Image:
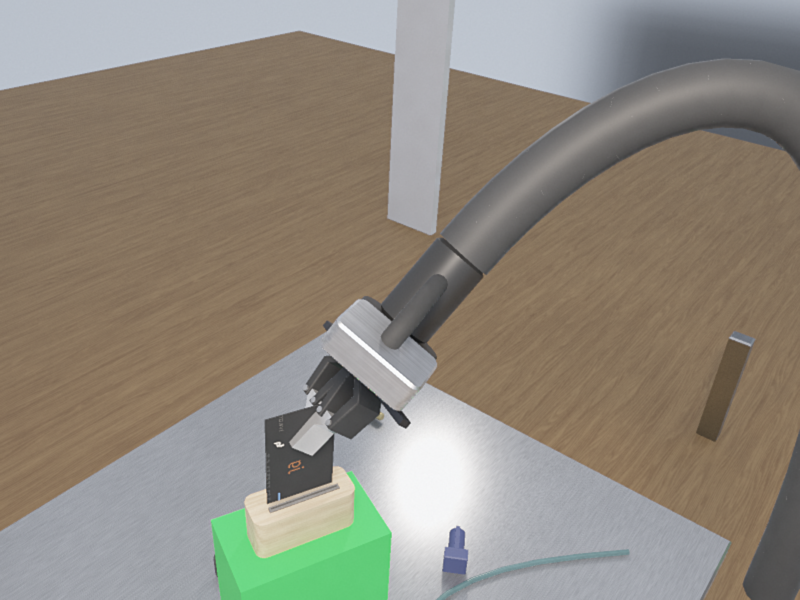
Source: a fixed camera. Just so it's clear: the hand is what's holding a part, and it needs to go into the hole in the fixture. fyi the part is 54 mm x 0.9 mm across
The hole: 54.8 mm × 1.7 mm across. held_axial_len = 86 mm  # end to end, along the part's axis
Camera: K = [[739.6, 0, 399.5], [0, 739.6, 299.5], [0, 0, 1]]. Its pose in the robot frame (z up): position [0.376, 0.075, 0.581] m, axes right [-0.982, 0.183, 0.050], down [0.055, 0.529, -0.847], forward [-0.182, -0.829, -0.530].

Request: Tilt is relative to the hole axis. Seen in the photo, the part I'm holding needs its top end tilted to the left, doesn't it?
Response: Yes
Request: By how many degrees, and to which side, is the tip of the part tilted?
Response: 2° to the left
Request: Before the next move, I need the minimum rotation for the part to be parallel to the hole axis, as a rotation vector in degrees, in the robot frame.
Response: [2, 2, 0]
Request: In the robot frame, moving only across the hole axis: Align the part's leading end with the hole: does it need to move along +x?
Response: No
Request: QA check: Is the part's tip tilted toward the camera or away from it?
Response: The tip is tilted 2° away from the camera.
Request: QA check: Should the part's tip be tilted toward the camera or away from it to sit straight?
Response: The tip should be tilted 2° toward the camera.
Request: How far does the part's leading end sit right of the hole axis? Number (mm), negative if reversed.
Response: -3.4
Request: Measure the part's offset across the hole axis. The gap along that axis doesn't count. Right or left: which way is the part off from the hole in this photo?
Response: It's off to the left.
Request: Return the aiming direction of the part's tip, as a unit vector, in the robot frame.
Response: [0.03, -0.03, -1.00]
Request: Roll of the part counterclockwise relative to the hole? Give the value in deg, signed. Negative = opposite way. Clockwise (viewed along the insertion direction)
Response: 0
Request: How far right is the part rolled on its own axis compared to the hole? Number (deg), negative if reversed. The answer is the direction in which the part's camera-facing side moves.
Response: 0
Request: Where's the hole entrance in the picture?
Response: x=304, y=497
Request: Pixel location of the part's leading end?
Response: x=300, y=493
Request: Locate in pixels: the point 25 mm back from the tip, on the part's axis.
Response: x=300, y=470
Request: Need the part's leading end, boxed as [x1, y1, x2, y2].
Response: [268, 482, 330, 504]
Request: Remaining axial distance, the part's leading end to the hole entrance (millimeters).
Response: 5.0 mm
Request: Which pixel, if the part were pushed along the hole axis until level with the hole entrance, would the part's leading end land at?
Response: x=300, y=497
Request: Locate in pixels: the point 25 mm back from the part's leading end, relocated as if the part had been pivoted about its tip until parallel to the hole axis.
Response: x=299, y=469
